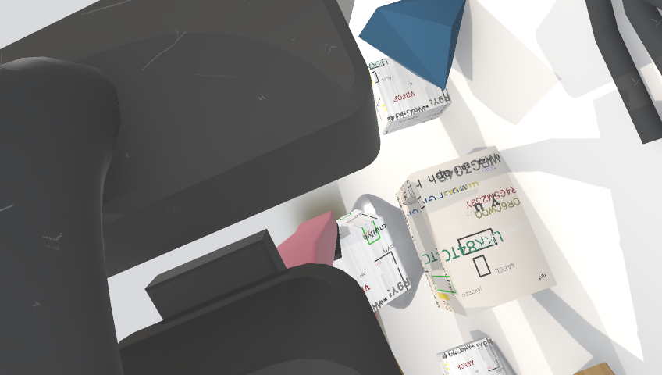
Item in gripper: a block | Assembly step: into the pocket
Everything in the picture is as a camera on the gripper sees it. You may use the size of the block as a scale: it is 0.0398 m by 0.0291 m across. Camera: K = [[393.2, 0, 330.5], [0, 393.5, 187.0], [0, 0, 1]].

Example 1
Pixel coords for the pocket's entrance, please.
[422, 236]

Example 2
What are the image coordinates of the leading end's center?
[383, 245]

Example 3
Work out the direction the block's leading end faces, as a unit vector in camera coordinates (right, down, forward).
[0.85, -0.45, 0.29]

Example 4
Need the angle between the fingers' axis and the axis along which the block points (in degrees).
68°

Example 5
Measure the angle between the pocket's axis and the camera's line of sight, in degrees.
76°

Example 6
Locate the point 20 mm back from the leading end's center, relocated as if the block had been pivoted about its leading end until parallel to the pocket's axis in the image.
[346, 257]

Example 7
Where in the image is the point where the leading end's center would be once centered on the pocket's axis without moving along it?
[379, 250]

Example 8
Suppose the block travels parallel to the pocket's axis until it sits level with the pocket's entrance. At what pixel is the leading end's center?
[430, 229]

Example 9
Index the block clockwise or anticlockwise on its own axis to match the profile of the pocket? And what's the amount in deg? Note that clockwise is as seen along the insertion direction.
Anticlockwise, 23°

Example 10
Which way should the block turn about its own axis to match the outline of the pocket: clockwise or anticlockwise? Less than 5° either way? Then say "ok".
Anticlockwise

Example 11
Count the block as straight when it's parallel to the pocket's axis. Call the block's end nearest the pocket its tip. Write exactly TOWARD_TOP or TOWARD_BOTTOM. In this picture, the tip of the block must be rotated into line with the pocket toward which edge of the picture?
TOWARD_BOTTOM

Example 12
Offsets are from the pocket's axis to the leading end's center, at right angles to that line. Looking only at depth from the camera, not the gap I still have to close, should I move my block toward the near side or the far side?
Toward the far side.

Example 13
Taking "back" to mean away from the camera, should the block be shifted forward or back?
back

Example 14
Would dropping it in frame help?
Yes

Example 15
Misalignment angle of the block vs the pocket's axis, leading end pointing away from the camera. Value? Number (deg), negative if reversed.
+11

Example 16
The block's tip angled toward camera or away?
away

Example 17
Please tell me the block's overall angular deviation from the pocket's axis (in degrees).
16°
